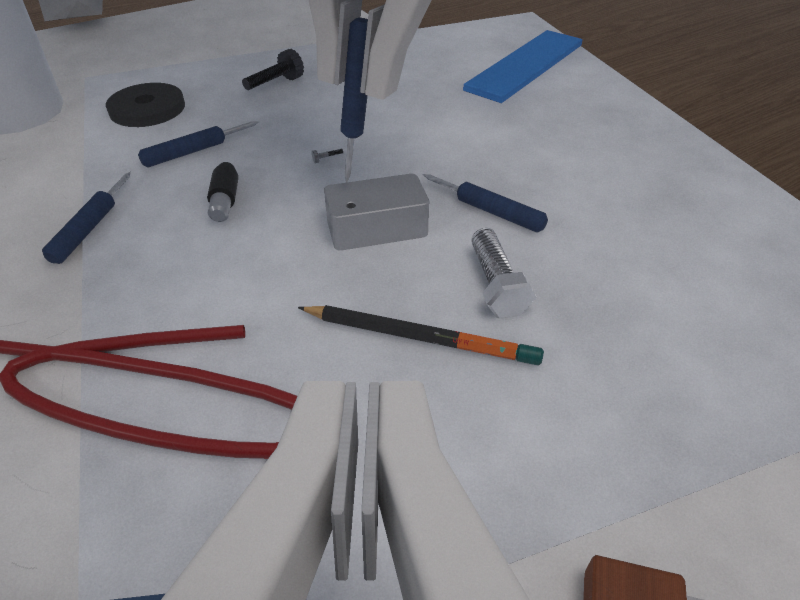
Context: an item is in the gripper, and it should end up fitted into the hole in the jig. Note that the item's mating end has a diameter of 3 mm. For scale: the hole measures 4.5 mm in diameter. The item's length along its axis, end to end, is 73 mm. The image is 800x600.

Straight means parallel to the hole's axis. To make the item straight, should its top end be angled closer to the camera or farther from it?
It should be angled closer to the camera.

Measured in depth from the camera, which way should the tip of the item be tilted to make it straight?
Away from the camera

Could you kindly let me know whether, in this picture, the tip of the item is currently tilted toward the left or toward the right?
The tip is tilted toward the left.

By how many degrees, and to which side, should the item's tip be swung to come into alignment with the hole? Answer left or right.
9.1 degrees, right

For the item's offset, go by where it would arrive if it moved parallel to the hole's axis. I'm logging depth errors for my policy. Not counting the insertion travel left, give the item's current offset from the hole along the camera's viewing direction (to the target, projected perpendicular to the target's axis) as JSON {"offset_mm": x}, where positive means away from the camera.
{"offset_mm": 10.9}

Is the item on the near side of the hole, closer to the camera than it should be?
No

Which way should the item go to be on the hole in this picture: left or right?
right

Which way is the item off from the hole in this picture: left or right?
left
